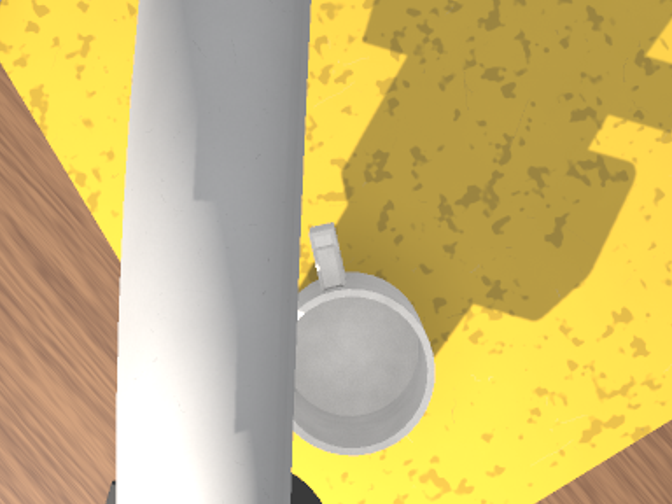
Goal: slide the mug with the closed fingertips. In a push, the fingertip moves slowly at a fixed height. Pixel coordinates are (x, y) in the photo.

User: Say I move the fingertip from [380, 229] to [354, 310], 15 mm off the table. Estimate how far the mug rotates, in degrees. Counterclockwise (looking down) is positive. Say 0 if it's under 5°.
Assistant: 0
